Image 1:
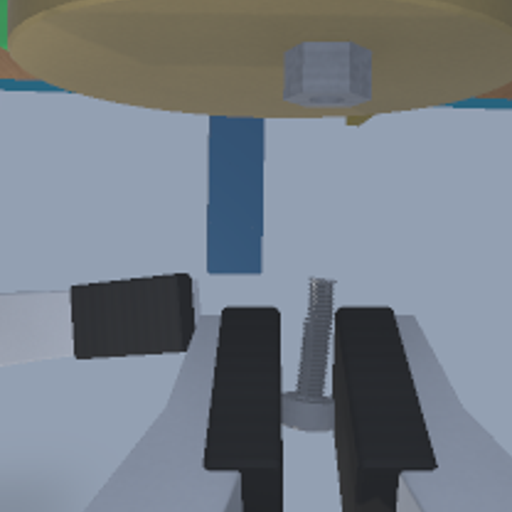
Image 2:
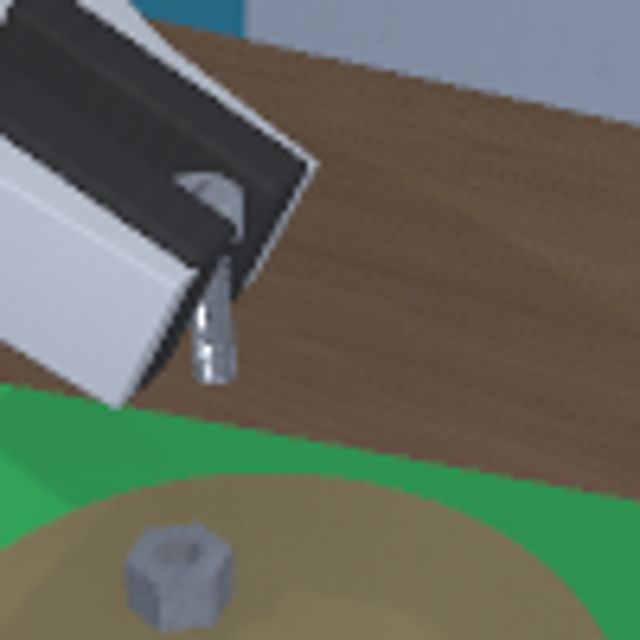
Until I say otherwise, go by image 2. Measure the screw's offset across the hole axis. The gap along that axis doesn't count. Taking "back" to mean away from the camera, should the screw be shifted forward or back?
back

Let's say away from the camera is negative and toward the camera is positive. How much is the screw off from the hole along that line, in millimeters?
+2.1 mm

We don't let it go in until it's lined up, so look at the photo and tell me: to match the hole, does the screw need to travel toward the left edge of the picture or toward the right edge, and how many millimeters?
Toward the left edge, 4.3 mm

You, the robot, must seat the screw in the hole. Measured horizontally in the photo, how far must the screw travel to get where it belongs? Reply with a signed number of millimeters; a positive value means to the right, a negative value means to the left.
-4.3 mm

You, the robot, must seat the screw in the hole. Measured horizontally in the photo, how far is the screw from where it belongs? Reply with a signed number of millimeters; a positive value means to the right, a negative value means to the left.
+4.3 mm

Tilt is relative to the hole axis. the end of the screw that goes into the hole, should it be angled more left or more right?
left

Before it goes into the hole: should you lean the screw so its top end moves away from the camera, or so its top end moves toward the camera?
away
